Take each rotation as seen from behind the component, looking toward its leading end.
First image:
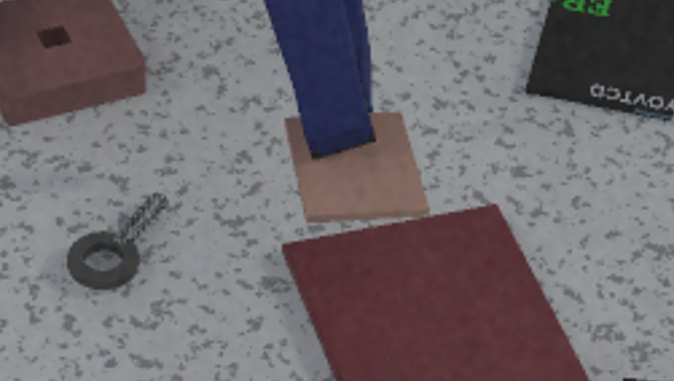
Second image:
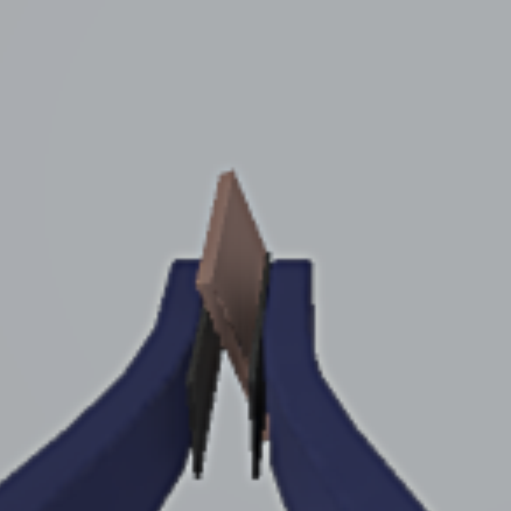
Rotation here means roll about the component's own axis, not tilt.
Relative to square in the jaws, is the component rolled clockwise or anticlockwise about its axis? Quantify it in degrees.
Anticlockwise, 18 deg
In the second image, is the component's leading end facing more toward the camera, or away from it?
Away
